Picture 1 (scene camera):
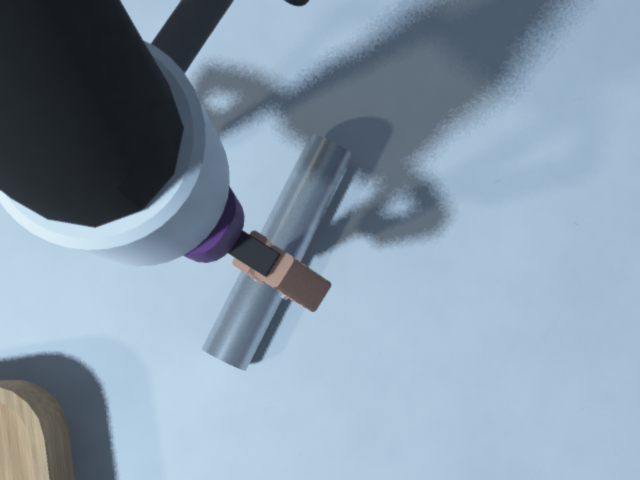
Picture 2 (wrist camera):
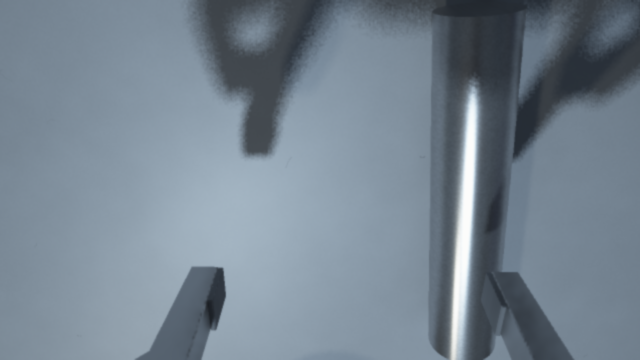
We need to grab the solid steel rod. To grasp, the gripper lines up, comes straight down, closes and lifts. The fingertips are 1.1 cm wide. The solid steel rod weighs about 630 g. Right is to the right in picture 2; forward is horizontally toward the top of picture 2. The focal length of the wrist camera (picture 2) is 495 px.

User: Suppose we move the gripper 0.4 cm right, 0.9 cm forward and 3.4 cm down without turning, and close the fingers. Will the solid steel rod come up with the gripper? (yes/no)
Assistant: no

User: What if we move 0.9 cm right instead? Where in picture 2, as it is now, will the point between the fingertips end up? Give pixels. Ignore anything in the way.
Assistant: [380, 284]

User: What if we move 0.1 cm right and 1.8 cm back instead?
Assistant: [354, 327]

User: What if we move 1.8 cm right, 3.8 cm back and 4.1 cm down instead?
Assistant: [388, 292]

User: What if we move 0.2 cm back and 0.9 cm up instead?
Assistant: [353, 308]
